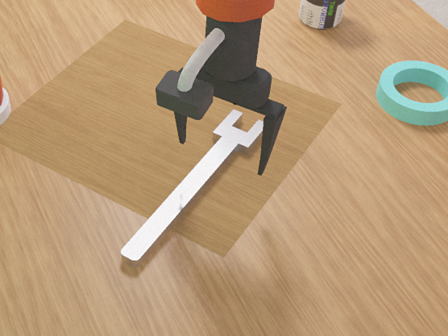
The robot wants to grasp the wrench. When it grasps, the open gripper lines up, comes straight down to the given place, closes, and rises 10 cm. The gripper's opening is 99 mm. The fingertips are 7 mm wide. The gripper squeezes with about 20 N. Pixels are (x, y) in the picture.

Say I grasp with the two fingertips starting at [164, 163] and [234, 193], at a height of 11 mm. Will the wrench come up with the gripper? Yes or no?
Yes
